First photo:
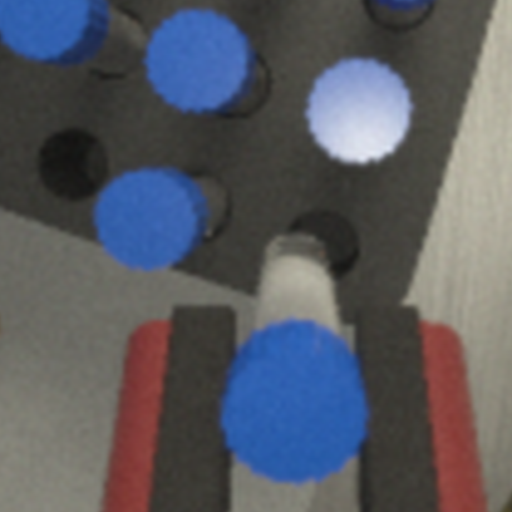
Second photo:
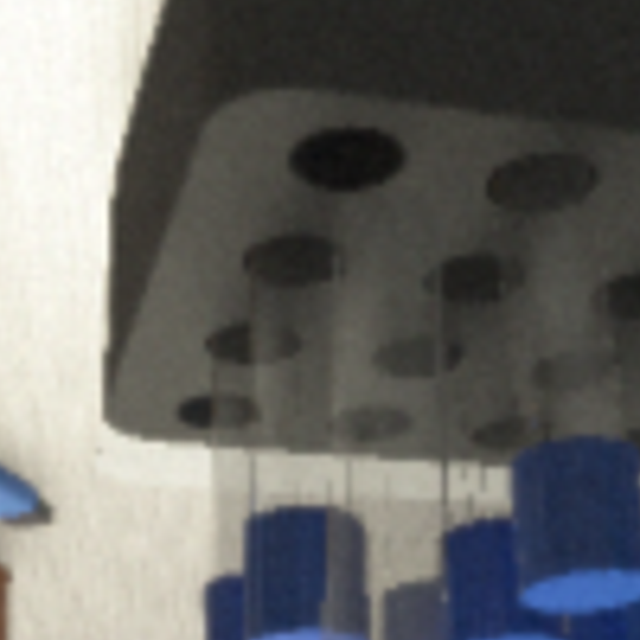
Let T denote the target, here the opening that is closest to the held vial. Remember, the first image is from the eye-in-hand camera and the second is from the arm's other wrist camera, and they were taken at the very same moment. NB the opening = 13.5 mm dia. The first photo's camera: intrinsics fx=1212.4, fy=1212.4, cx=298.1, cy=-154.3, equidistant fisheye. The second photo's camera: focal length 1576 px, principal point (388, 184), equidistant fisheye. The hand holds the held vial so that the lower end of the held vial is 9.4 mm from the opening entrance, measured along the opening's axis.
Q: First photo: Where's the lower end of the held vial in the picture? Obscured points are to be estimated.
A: (295, 264)

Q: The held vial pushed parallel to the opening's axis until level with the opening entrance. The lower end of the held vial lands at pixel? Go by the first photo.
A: (298, 259)

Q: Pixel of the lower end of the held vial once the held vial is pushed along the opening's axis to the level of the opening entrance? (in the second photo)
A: (383, 146)

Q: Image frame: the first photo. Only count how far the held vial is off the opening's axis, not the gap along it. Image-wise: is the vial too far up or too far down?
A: Too far down

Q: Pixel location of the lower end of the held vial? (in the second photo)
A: (388, 218)

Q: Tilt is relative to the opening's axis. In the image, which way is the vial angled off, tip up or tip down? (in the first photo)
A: Tip up

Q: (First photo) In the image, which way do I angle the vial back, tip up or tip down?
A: Tip down

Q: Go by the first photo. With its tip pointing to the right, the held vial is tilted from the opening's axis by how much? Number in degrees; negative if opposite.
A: -3

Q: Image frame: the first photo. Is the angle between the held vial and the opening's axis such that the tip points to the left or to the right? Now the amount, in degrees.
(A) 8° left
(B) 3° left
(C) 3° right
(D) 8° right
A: B

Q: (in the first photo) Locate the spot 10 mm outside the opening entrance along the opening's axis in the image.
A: (319, 250)

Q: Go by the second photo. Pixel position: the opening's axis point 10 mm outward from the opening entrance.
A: (350, 236)

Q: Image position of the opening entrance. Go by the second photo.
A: (347, 159)

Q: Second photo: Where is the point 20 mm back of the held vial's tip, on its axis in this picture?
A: (387, 379)

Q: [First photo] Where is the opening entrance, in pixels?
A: (321, 246)

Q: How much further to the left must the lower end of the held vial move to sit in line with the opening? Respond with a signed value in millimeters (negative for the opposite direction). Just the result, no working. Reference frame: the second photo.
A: 4.1

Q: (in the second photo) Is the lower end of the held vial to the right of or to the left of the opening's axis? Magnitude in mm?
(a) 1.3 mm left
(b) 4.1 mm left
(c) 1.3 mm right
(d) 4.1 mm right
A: d
